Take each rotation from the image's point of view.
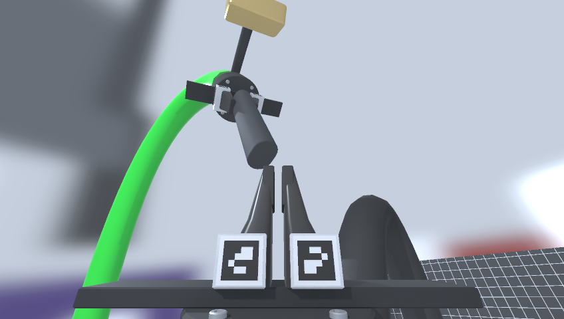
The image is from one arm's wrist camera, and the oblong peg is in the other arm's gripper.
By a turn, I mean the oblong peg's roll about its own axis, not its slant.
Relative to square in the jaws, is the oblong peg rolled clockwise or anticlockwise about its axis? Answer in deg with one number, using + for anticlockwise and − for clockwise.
-15.4
